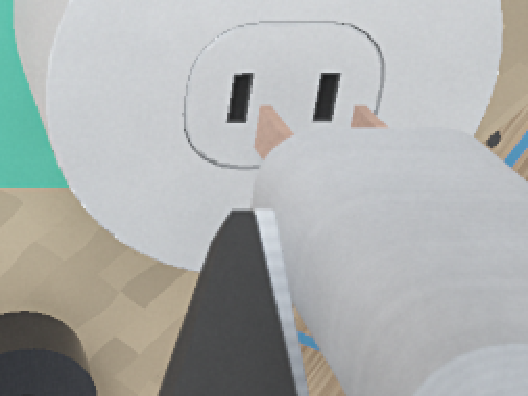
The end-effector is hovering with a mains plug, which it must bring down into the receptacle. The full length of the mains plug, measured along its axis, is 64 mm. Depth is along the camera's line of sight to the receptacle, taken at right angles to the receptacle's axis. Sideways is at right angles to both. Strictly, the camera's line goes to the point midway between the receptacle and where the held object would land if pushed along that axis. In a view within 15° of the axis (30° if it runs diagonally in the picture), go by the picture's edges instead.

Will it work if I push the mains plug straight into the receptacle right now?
Yes. It's lined up and straight, so guide it straight in.
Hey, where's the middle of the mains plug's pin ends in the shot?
(308, 125)
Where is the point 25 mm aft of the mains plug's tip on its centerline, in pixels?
(384, 215)
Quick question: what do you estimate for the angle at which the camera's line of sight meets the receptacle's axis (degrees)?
31
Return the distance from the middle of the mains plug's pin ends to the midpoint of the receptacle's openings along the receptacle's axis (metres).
0.0095
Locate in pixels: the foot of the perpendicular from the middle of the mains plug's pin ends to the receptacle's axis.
(309, 124)
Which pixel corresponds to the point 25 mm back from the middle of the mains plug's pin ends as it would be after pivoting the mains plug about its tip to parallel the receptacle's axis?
(394, 215)
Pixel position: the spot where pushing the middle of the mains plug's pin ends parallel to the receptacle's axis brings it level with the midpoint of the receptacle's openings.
(282, 98)
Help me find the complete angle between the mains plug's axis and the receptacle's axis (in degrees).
3
